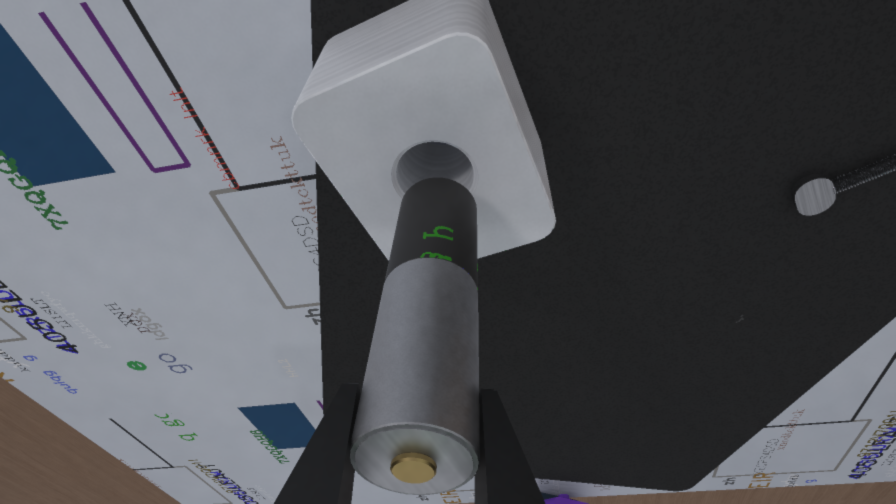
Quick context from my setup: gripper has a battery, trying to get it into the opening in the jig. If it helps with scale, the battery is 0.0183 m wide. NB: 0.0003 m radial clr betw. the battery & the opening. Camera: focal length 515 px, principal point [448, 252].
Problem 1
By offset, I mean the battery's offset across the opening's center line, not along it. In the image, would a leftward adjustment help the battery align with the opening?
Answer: Yes

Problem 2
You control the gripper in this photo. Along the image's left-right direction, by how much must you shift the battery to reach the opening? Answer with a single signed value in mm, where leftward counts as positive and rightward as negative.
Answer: +1.5 mm

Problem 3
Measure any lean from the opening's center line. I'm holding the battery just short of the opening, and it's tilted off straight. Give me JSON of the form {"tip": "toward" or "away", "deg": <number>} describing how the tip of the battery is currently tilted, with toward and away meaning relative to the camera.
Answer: {"tip": "away", "deg": 6}

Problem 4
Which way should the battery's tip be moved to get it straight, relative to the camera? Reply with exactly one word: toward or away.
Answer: toward

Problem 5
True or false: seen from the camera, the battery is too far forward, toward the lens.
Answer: False

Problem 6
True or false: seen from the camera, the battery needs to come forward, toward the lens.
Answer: True
